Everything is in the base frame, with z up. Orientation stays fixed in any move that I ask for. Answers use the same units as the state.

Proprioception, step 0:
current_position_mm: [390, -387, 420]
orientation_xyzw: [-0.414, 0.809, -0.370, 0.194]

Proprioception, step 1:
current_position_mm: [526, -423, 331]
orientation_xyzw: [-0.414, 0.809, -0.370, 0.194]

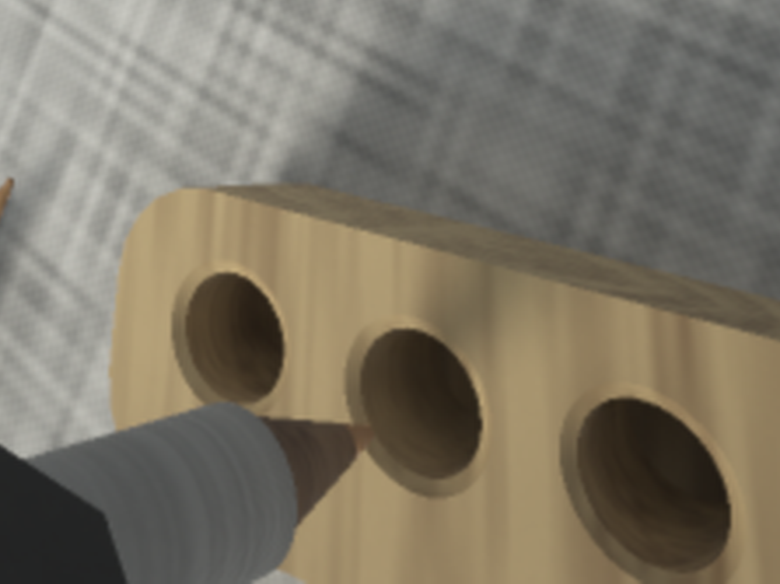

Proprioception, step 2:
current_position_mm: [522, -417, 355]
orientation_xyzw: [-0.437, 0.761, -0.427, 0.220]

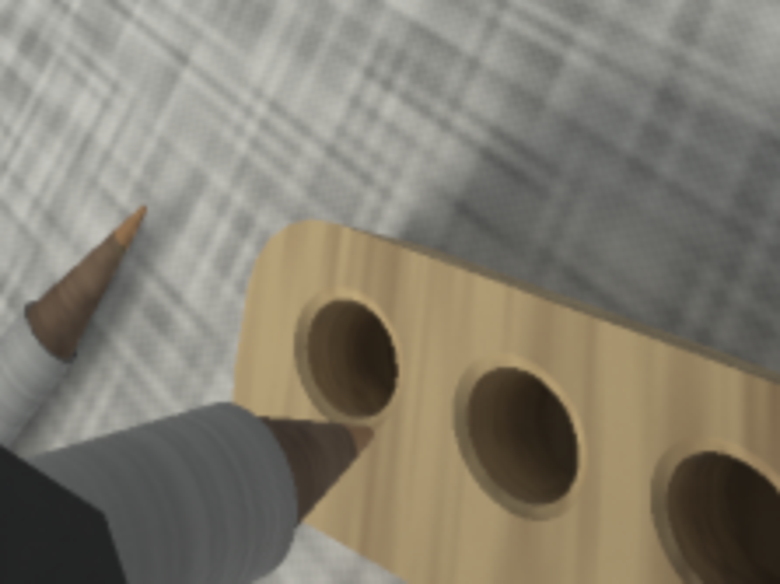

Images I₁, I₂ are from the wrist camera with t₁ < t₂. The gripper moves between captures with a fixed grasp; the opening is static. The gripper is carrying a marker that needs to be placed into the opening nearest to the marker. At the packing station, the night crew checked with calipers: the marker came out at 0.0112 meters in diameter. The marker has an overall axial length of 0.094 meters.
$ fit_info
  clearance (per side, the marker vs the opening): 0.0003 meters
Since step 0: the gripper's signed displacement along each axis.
[132, -30, -65]
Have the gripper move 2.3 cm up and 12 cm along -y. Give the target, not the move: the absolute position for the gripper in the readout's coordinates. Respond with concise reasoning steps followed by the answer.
Now at [522, -417, 355]
Move by [0, -120, 23]
x: 522 + 0 = 522
y: -417 - 120 = -537
z: 355 + 23 = 378
Answer: [522, -537, 378]
